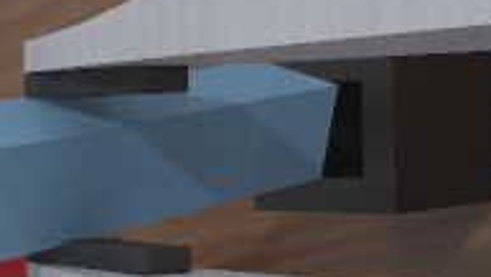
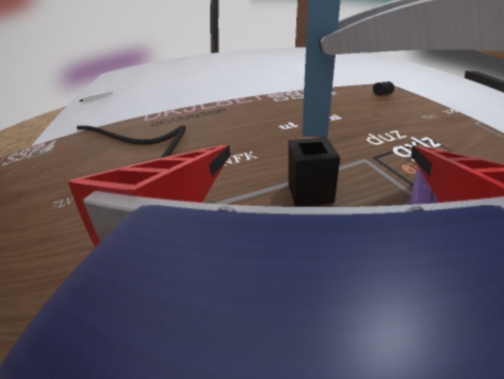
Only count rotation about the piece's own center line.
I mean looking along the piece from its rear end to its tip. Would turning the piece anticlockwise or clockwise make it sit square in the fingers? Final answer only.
Anticlockwise
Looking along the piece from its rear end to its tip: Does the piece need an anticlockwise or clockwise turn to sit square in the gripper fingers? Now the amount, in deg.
Anticlockwise, 17°
